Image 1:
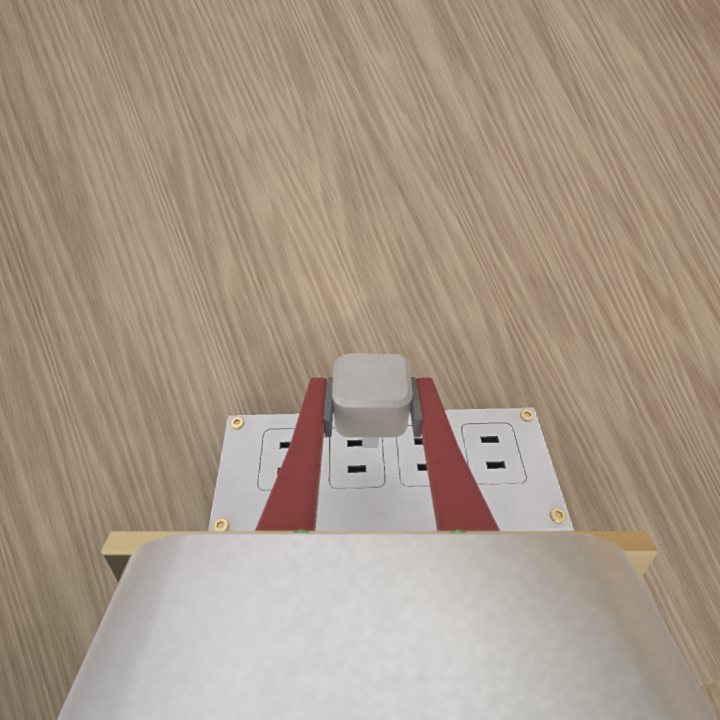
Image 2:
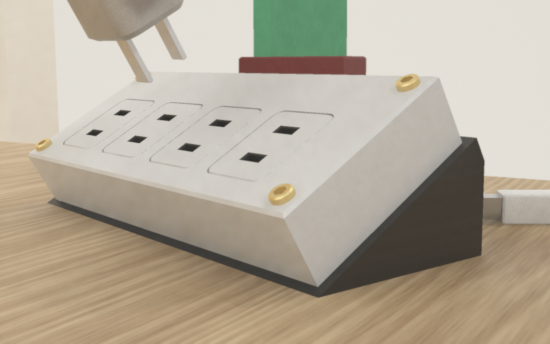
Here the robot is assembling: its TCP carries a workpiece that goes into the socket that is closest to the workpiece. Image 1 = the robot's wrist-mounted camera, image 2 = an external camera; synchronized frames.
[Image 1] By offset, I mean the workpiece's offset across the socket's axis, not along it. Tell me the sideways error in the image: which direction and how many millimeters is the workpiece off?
Right, 6 mm
